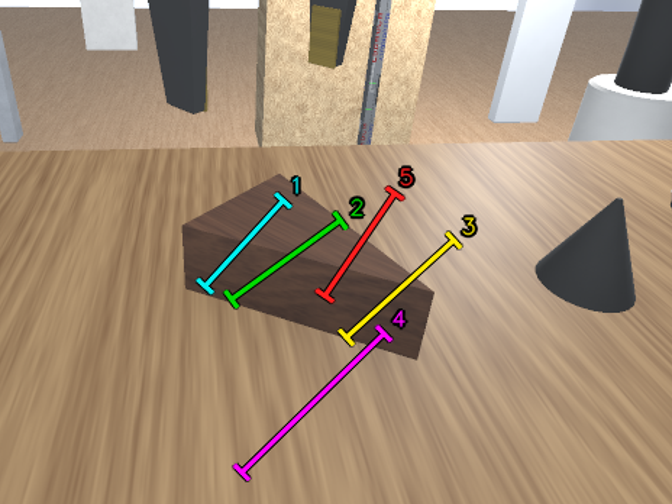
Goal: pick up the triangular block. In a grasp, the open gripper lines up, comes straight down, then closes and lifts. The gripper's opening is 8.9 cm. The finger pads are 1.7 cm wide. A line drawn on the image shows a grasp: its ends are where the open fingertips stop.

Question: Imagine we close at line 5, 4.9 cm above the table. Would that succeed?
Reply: No.
